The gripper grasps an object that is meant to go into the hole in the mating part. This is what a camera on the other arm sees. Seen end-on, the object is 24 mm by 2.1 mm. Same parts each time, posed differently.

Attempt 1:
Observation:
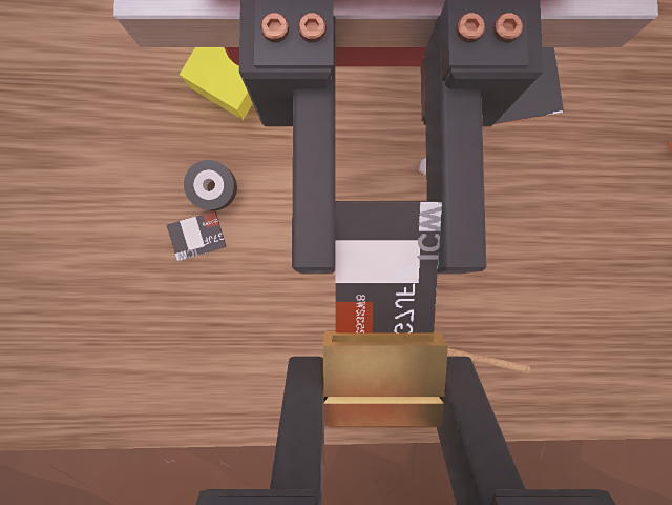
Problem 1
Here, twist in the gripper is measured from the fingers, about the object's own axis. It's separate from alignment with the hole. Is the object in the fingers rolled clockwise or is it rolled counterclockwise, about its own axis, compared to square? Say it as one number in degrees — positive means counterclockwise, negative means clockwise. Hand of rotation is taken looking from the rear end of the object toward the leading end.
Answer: 0.0
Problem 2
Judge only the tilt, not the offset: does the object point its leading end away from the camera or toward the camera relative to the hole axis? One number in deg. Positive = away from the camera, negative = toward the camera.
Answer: 0.0
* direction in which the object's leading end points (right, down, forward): [0.00, 0.97, 0.25]
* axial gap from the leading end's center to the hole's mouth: 1.9 mm

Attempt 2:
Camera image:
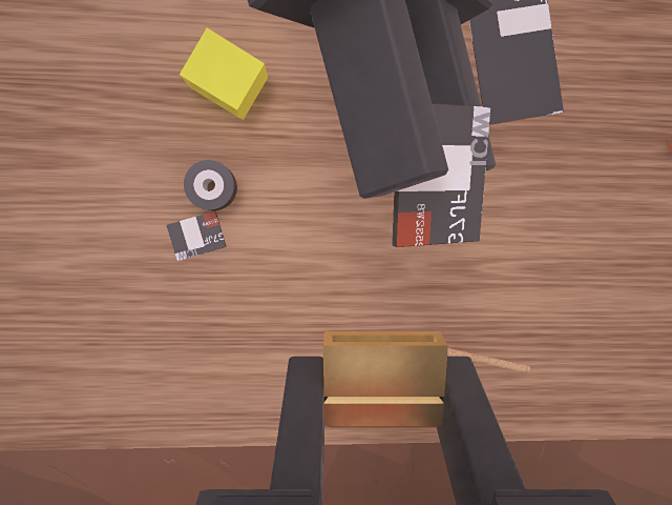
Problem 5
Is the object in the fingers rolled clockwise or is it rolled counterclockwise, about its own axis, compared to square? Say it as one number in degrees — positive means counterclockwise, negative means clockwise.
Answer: -29.7
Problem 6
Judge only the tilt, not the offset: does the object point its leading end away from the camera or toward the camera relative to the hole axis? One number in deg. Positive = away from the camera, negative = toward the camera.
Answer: -2.3
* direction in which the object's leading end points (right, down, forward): [-0.01, 0.98, 0.21]
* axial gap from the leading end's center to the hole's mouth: 23.1 mm

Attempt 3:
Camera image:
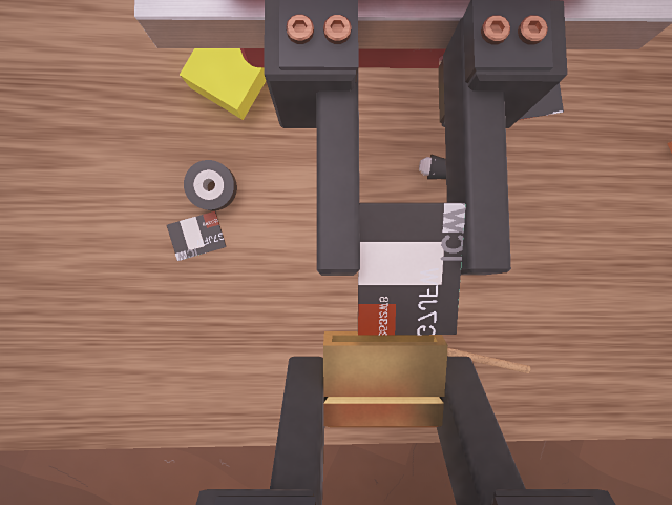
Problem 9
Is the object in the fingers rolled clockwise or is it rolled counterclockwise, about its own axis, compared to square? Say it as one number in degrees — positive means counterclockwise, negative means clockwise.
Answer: 0.0
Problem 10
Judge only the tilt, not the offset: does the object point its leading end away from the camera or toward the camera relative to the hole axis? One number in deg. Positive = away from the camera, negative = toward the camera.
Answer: -1.0
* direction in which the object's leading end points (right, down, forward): [0.00, 0.97, 0.24]
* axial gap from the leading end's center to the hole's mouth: 1.5 mm

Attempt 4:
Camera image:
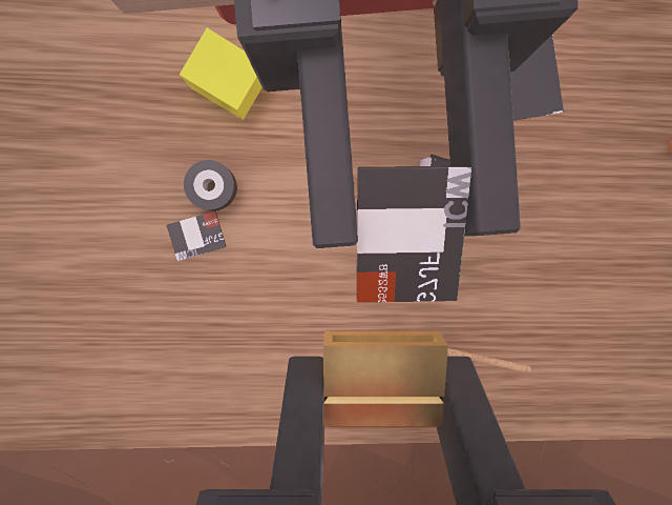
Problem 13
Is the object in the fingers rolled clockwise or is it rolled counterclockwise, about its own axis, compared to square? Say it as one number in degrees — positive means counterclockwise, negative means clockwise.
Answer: -0.3
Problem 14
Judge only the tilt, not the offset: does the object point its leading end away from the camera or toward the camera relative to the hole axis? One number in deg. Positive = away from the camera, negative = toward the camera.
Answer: 7.7
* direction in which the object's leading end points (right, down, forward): [0.01, 0.92, 0.38]
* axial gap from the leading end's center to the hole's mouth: 10.1 mm

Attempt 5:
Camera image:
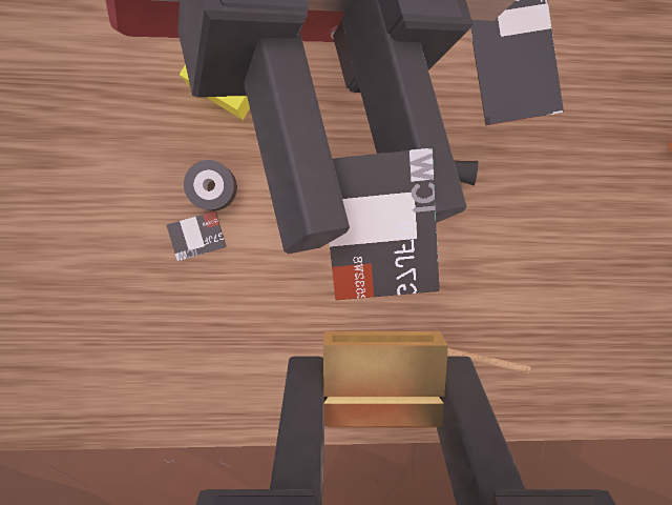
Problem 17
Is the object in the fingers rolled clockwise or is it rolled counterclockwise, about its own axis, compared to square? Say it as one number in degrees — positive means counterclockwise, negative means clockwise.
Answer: -28.0
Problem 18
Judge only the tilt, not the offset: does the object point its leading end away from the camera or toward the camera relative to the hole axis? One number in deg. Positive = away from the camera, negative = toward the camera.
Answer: -1.6
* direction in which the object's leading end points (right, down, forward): [0.10, 0.97, 0.21]
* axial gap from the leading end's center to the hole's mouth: 12.6 mm
